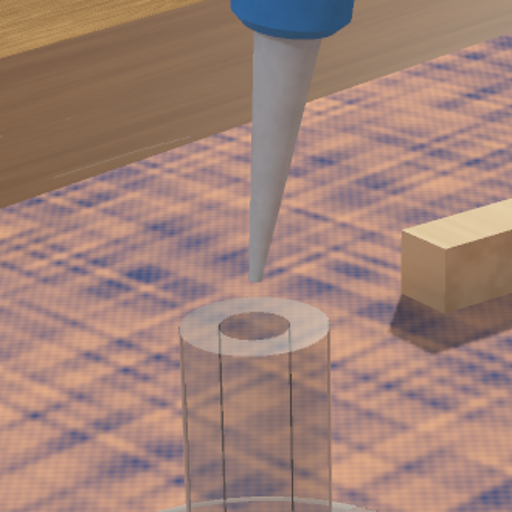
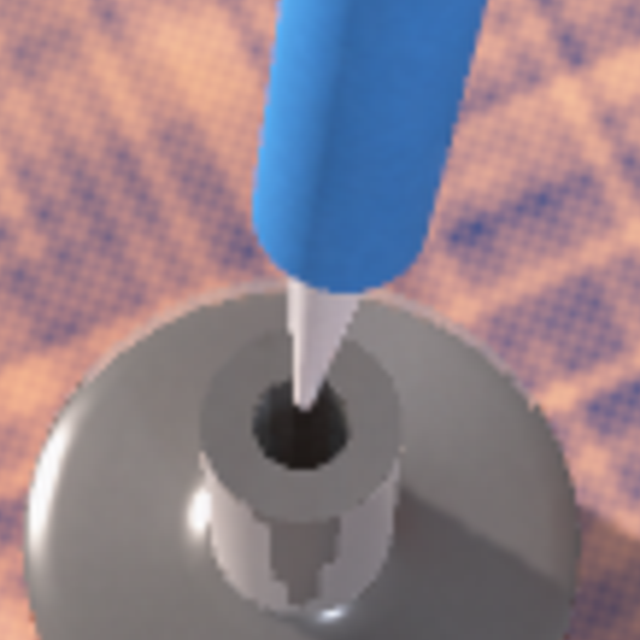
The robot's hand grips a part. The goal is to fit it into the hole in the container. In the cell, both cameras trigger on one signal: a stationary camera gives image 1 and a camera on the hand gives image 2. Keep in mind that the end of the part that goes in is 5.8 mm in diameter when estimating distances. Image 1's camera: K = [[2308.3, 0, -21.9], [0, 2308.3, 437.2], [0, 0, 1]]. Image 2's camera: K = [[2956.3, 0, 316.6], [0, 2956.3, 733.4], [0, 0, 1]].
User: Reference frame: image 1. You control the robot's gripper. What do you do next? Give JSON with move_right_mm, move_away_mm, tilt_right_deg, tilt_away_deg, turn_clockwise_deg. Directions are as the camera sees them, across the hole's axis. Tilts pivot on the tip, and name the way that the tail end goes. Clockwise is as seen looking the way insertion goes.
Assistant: {"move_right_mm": -0.2, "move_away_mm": 0.1, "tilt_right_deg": -8, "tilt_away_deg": 2, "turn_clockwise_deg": 0}
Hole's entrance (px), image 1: (254, 325)
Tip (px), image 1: (255, 279)
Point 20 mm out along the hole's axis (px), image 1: (248, 106)
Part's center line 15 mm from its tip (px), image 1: (276, 116)
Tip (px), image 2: (303, 400)
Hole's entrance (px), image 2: (301, 424)
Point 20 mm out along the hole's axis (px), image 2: (302, 316)
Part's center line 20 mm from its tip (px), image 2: (334, 248)
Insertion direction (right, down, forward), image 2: [-0.01, 0.21, 0.98]
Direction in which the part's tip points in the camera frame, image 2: [-0.09, 0.33, 0.94]
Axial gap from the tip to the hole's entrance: 4.4 mm
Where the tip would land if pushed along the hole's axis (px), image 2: (303, 421)
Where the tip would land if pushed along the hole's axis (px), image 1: (256, 326)
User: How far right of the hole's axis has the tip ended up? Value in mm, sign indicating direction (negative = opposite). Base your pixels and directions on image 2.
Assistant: 0.1
